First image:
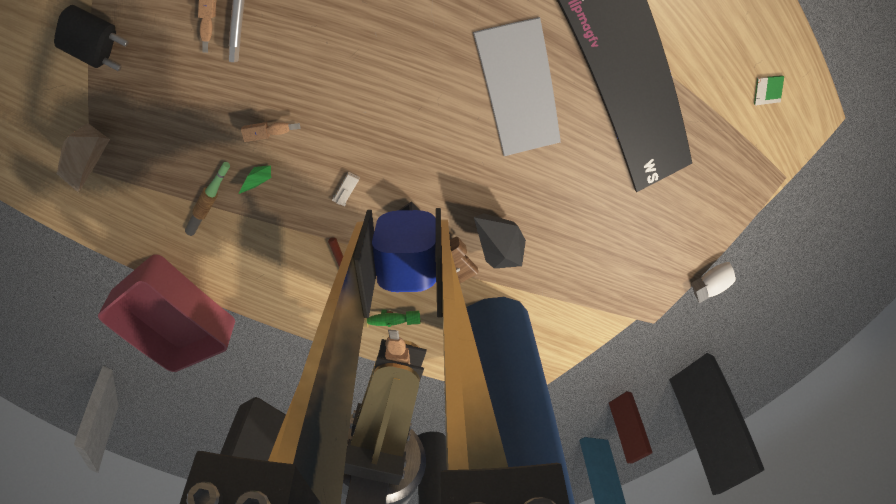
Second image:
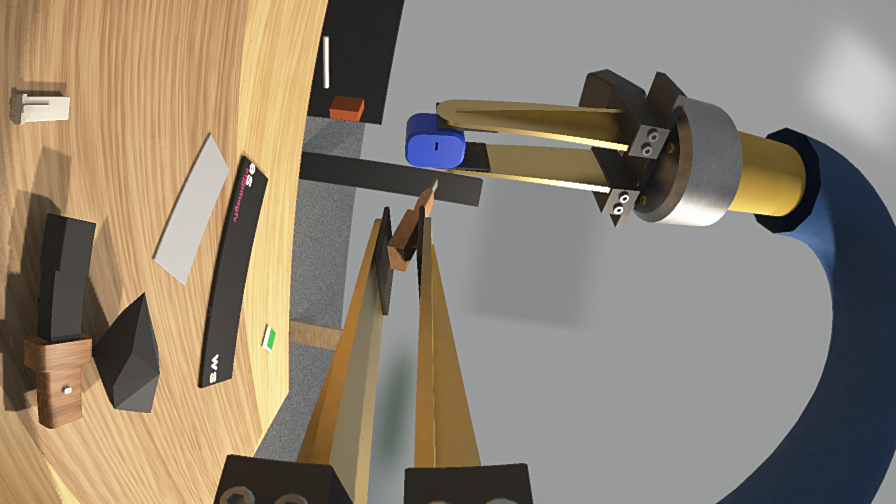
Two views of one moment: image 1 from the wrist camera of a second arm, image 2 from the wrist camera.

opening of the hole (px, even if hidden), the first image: (399, 271)
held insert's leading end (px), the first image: (392, 330)
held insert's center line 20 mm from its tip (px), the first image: (396, 350)
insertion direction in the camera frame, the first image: [0.00, -0.82, -0.57]
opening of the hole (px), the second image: (436, 146)
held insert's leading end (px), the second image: (436, 182)
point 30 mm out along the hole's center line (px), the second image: (438, 192)
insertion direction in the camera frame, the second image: [-0.05, -0.76, 0.65]
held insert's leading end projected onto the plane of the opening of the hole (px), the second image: (434, 136)
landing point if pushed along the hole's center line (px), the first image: (385, 269)
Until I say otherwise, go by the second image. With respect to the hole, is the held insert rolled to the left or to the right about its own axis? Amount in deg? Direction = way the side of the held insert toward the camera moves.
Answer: 5.3° left
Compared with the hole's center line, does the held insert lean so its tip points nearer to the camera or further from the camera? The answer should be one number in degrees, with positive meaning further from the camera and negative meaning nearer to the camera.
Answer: 4.3
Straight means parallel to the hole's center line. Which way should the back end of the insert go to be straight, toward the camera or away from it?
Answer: Away from the camera, by 4.3°.
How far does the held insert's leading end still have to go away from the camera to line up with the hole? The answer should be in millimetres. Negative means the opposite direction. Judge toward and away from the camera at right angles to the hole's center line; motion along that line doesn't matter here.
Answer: 5.0
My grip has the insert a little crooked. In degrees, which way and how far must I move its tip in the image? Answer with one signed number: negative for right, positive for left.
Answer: 19.0°
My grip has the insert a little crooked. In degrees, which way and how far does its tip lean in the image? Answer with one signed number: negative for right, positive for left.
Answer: -19.0°
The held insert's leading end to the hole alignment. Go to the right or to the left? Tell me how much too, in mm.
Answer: 0.6 mm right
